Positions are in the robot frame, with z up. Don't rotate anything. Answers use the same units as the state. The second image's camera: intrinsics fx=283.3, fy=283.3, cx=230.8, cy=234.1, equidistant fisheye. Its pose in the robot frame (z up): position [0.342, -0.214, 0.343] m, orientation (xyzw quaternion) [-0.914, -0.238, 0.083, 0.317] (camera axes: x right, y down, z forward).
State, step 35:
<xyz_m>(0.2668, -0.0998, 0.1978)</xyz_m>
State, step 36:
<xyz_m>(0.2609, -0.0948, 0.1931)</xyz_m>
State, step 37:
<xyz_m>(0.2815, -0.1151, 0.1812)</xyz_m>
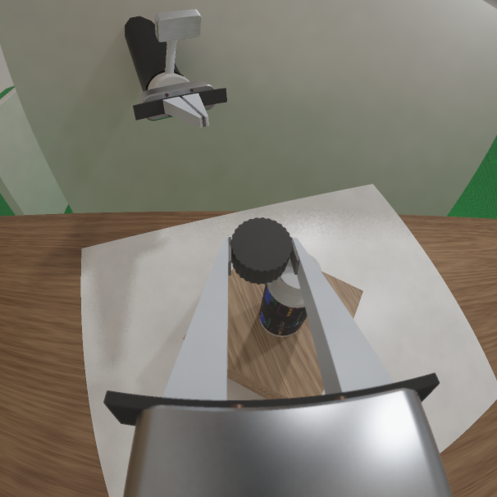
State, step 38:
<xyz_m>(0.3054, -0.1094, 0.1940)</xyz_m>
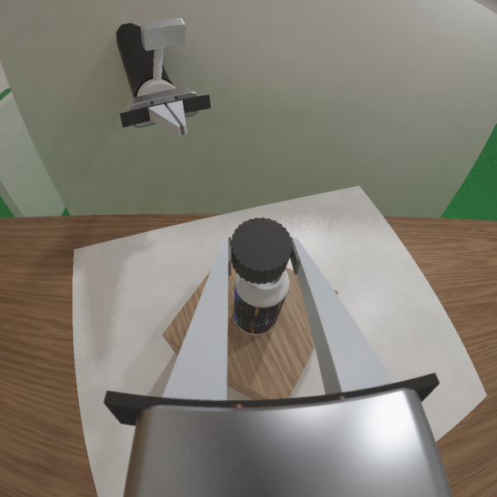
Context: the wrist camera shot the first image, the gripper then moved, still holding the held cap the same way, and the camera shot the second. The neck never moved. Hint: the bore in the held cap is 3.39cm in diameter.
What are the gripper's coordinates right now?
(0.3054, -0.1094, 0.1940)

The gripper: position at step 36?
(0.2609, -0.0948, 0.1931)

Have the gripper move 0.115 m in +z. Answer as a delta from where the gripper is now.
(0.0000, 0.0000, 0.1150)
